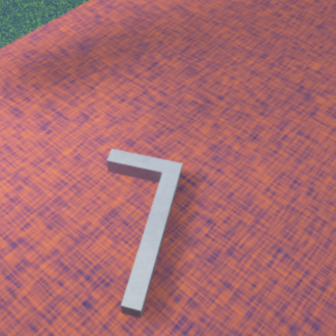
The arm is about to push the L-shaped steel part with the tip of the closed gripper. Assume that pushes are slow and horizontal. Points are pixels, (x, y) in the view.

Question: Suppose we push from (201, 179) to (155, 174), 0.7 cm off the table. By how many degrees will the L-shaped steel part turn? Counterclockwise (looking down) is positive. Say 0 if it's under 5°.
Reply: 18
